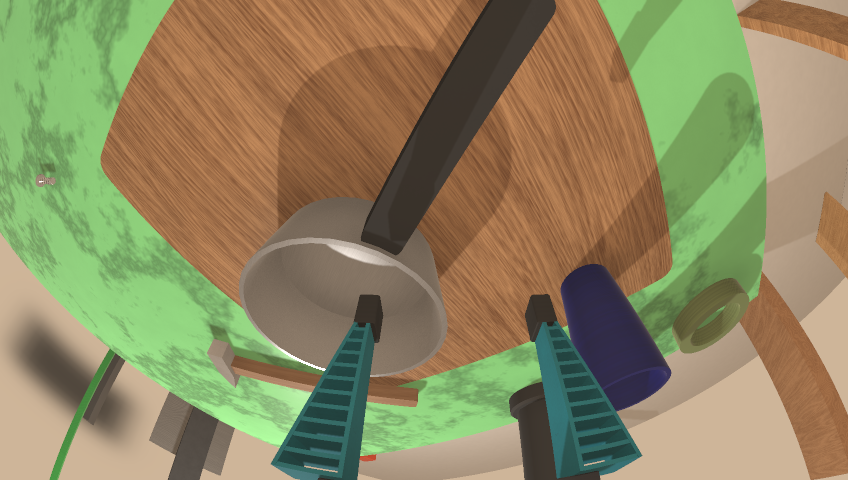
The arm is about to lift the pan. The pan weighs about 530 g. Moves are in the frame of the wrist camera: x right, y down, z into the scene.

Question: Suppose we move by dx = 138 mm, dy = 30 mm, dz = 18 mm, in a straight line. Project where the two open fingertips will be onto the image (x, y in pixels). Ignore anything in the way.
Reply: (608, 339) and (687, 327)

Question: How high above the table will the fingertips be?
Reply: 73 mm

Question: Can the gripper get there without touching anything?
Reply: No.
